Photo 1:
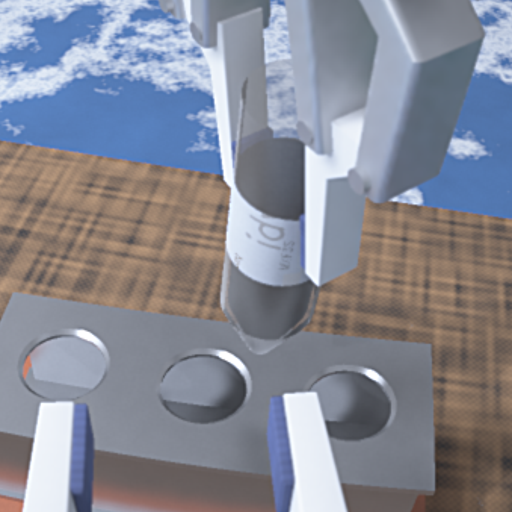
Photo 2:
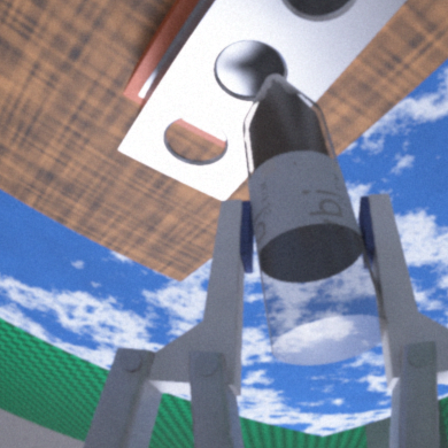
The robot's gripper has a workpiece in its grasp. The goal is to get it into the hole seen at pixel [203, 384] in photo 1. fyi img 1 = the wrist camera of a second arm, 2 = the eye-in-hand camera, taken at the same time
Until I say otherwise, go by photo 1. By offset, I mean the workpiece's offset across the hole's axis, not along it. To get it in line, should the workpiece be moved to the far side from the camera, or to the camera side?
To the far side from the camera, 2.6 mm.
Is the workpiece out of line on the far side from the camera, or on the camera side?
On the camera side, 2.6 mm.
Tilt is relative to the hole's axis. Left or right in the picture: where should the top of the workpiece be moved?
Left
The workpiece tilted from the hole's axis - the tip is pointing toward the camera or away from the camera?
away
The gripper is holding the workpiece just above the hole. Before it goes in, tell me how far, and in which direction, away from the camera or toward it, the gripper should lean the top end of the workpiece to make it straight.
8 degrees, away from the camera
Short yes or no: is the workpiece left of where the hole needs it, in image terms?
No
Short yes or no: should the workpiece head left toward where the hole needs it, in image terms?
Yes
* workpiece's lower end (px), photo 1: (259, 345)
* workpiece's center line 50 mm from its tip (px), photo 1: (281, 228)
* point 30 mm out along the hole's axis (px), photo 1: (205, 318)
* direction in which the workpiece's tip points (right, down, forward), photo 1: [-0.04, 0.71, 0.71]
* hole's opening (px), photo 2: (250, 72)
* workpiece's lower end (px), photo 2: (274, 81)
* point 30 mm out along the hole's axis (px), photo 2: (244, 123)
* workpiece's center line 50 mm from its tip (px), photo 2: (299, 200)
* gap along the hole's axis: 23.0 mm
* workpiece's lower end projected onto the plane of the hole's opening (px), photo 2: (275, 44)
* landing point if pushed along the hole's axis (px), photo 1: (254, 394)
